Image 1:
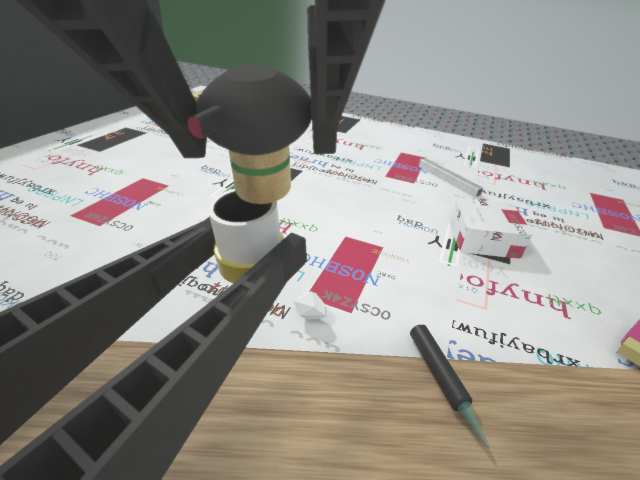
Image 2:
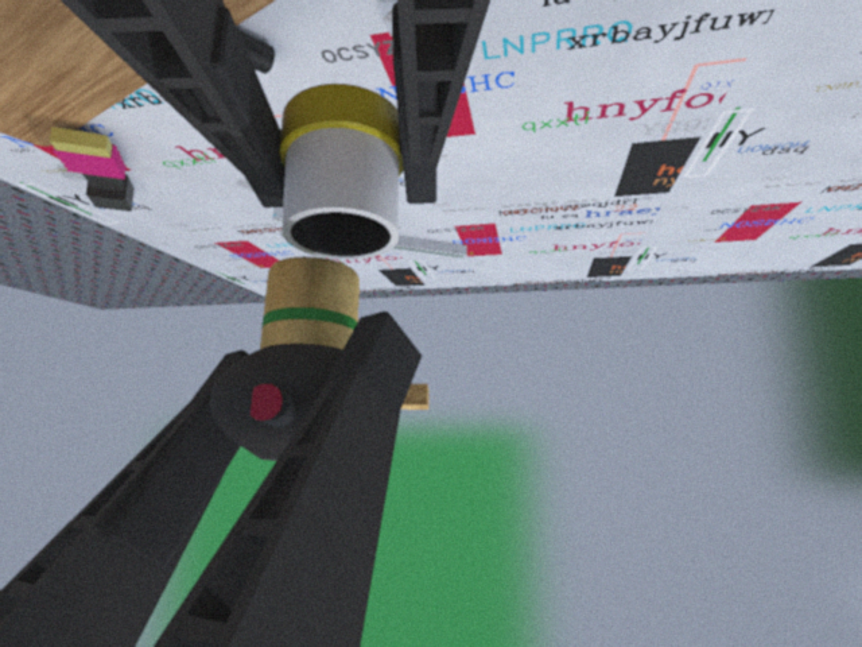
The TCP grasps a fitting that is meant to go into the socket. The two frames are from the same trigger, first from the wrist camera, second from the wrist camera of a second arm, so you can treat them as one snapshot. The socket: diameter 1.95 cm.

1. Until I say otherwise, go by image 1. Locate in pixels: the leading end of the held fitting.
(263, 188)
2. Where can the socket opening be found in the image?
(242, 205)
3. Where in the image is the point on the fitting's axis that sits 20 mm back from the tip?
(257, 134)
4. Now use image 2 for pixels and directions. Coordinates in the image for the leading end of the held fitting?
(315, 274)
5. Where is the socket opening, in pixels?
(341, 236)
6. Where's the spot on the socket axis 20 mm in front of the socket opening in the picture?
(338, 327)
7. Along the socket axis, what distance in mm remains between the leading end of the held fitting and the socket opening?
6.4 mm
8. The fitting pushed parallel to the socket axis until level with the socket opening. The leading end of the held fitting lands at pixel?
(316, 247)
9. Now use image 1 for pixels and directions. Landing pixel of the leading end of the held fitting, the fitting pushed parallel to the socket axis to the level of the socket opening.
(265, 203)
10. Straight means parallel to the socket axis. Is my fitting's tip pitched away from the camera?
Yes.
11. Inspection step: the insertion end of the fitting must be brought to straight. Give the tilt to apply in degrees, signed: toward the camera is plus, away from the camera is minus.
2°
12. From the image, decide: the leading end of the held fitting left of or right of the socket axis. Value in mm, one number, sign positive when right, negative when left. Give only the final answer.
7.9
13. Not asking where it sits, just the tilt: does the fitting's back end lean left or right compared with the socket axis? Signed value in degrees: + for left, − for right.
-1
